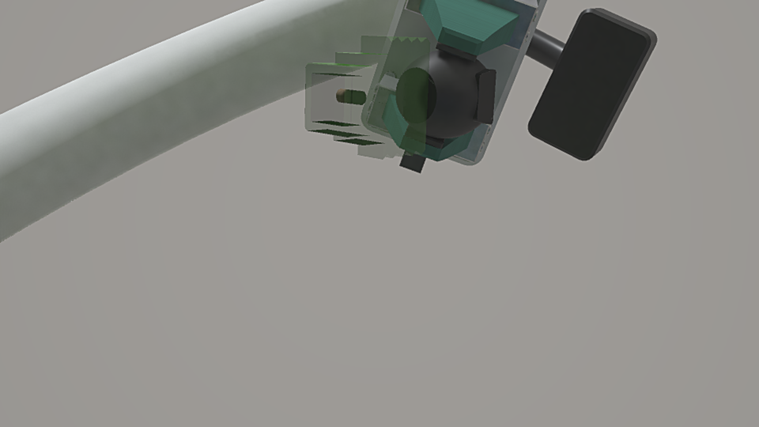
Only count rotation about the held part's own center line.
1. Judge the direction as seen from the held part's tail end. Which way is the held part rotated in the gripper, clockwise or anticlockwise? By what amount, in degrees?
clockwise, 20.6°
